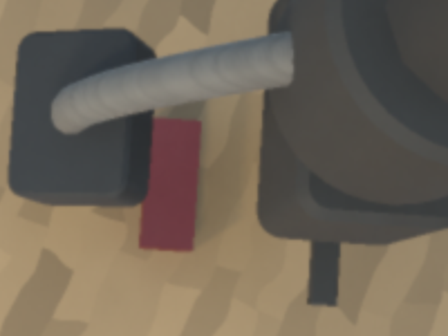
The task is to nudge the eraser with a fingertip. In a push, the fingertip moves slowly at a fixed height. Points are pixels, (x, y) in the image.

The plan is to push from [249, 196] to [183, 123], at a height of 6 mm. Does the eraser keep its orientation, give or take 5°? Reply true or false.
false
